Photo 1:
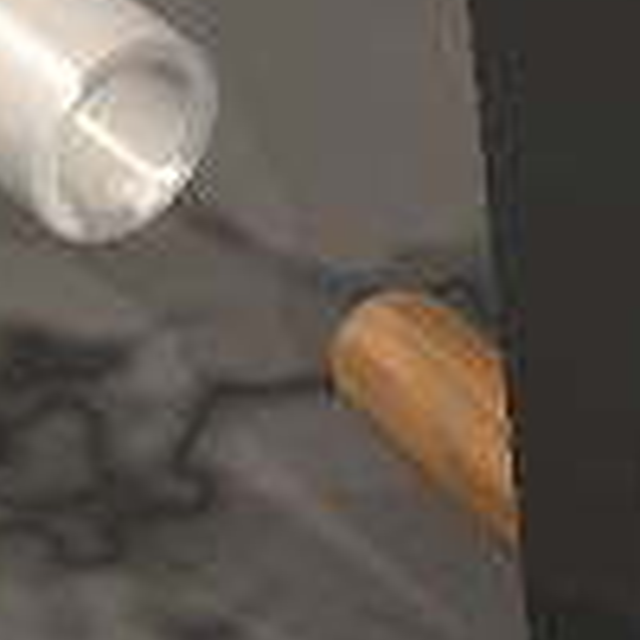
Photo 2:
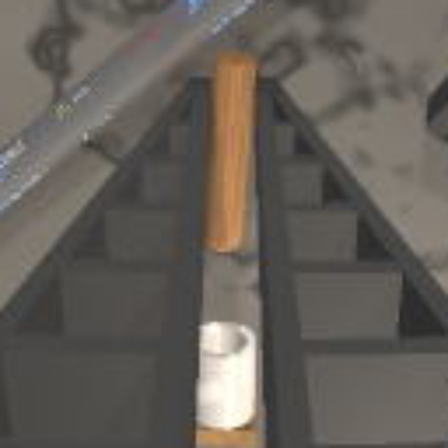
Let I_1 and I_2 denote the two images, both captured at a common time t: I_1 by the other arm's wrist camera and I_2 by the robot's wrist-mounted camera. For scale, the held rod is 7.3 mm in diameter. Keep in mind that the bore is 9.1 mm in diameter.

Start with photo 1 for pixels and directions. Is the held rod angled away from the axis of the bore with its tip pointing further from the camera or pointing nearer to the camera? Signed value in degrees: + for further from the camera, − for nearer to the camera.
2

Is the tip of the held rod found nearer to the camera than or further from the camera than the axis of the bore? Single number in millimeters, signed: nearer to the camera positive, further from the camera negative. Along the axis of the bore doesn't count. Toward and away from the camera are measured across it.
-0.1
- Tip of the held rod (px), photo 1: [360, 324]
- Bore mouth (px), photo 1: [130, 143]
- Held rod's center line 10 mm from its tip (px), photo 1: [478, 429]
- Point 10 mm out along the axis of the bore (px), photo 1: [244, 232]
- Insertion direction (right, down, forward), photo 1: [-0.60, -0.57, 0.56]
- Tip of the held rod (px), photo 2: [222, 249]
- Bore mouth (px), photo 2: [222, 338]
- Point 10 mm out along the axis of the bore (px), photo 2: [222, 294]
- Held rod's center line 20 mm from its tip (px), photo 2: [229, 149]
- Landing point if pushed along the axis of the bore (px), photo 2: [222, 338]
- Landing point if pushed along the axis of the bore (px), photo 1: [130, 145]
